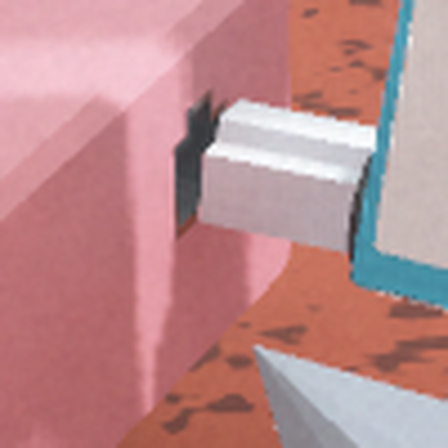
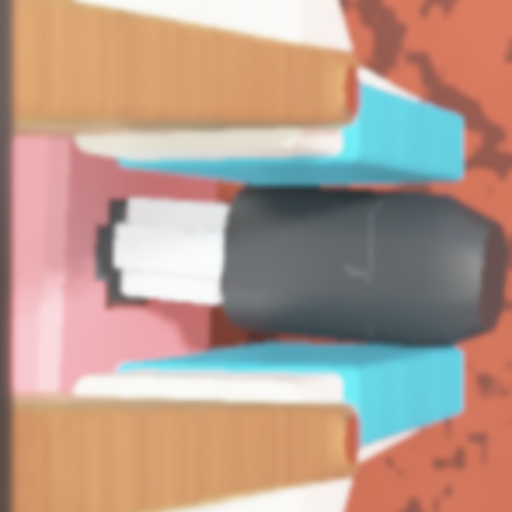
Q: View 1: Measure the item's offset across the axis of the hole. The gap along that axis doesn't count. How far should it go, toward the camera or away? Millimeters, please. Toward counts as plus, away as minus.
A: +1.0 mm

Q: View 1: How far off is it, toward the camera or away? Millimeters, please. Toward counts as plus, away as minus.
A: -1.0 mm

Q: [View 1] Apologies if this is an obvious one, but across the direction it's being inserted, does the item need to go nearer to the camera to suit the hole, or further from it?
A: nearer

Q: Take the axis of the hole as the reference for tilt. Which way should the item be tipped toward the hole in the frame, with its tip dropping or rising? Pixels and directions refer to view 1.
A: dropping
